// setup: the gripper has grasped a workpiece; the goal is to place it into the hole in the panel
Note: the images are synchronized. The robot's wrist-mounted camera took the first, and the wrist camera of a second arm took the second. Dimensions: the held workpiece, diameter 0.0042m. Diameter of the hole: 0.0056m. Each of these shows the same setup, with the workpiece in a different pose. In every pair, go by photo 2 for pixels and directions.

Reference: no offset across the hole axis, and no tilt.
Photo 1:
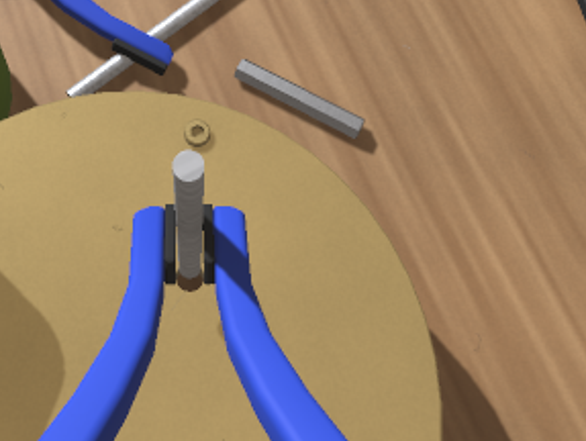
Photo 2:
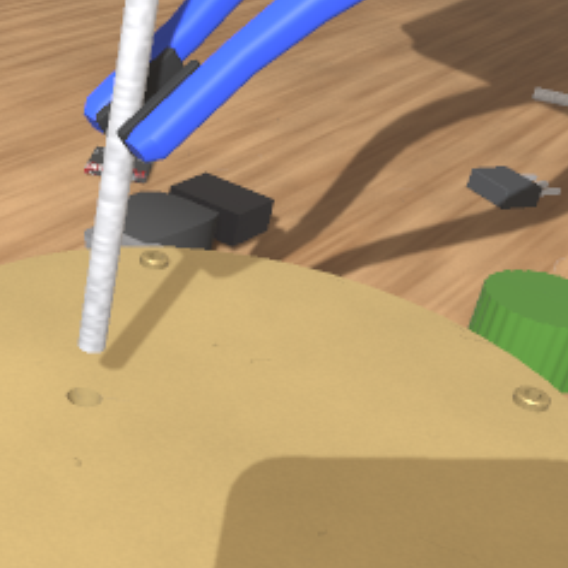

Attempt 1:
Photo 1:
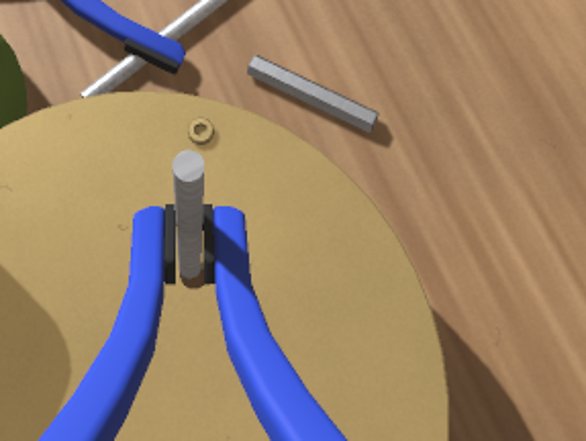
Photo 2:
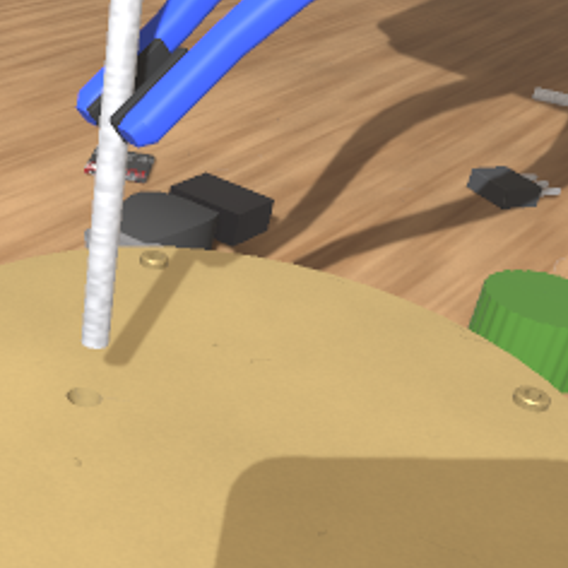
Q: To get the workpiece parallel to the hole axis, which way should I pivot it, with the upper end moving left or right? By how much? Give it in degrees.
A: Right, 3°

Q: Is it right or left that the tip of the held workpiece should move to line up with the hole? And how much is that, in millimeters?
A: Left, 0.4 mm

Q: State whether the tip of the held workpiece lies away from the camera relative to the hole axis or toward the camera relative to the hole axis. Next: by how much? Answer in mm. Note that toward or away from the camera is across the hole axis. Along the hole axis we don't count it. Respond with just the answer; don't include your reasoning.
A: Away, 0.3 mm

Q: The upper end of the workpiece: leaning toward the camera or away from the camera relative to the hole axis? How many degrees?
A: Away, 4°
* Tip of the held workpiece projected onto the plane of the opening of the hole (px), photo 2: (86, 396)
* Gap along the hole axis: 10.1 mm

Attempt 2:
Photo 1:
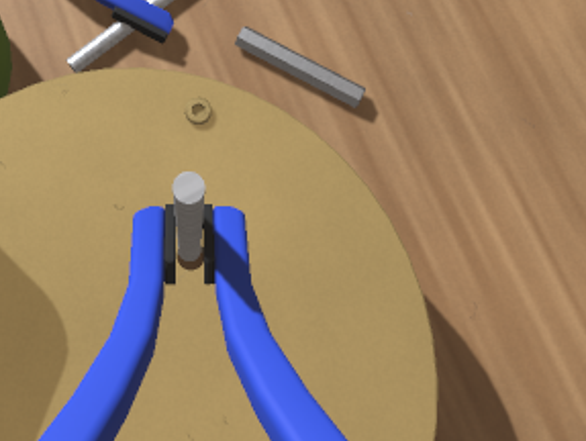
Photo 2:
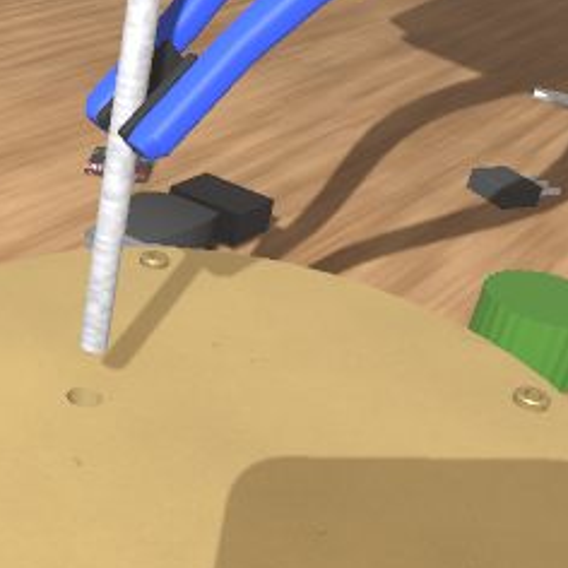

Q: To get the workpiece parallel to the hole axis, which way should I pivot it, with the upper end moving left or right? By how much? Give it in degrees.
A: 0°

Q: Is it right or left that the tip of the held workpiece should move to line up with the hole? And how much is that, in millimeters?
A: Left, 0.3 mm

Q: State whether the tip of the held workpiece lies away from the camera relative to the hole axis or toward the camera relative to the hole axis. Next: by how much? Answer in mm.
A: Toward, 0.1 mm

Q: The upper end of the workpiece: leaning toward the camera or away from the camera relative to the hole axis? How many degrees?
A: 0°
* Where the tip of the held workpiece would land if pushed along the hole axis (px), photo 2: (85, 397)
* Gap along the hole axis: 9.8 mm

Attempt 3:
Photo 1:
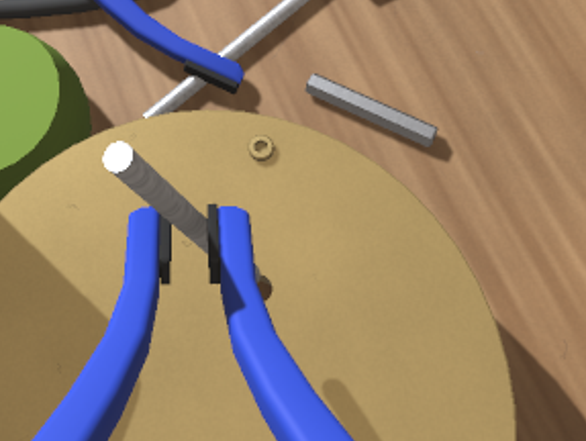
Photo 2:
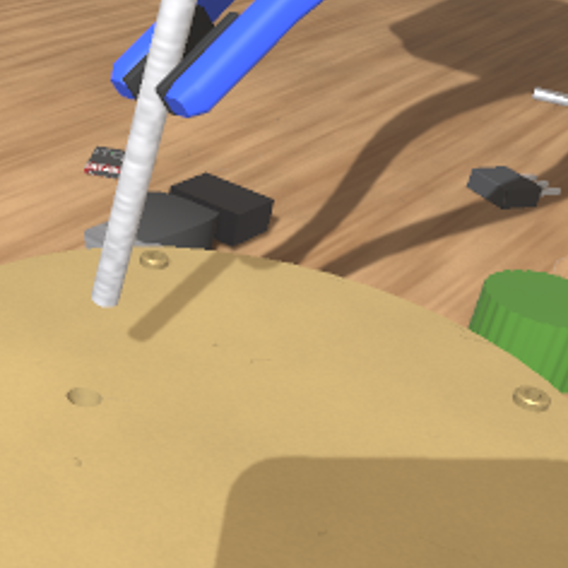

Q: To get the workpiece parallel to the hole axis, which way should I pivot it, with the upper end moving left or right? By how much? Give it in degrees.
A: Left, 4°

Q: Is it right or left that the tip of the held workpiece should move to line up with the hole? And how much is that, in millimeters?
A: Left, 0.9 mm

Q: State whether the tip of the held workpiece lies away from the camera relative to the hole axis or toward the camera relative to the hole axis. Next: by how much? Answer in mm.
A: Away, 0.6 mm

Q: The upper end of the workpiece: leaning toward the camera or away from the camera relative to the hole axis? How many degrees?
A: Toward, 9°
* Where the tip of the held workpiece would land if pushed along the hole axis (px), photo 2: (90, 396)
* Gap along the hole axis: 17.7 mm

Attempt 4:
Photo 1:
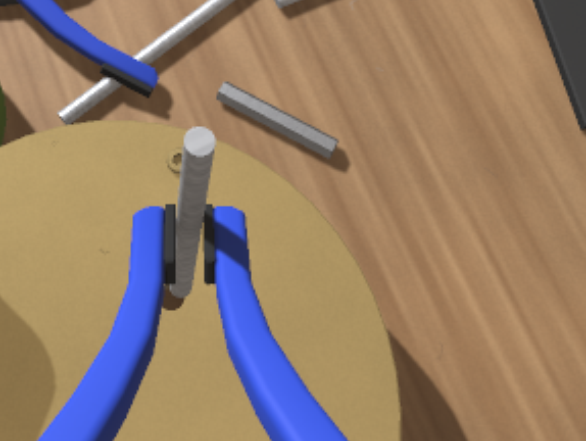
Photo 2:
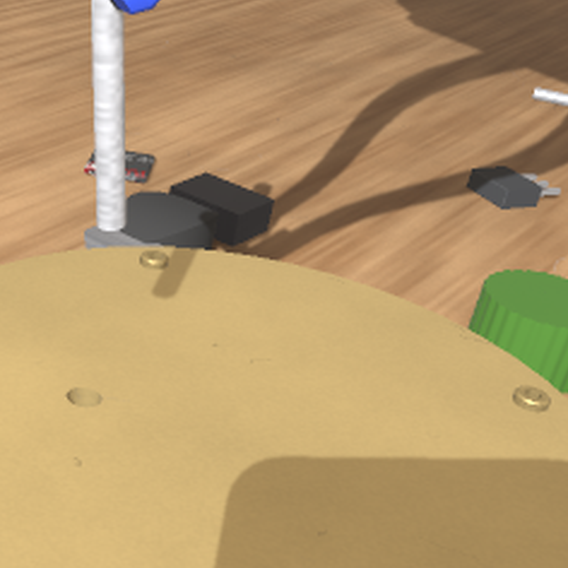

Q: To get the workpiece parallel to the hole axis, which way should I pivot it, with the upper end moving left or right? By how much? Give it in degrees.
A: Right, 8°

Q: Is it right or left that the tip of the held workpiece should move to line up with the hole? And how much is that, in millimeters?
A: Left, 0.3 mm

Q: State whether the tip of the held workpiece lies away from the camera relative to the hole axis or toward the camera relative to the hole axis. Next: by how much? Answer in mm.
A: Away, 3.0 mm

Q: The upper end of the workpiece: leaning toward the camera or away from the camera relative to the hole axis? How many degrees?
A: Toward, 3°
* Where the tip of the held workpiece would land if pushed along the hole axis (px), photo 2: (87, 387)
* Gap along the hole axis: 28.7 mm
